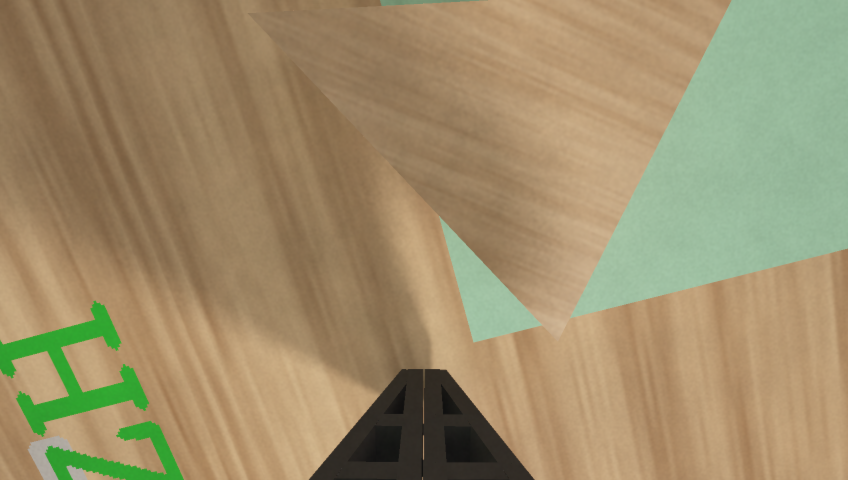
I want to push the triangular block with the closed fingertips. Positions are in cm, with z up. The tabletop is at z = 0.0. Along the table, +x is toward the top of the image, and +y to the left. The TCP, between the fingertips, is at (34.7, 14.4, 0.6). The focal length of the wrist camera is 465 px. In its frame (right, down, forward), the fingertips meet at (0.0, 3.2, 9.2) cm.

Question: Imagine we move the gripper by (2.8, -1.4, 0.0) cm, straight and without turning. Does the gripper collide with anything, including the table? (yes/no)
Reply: yes
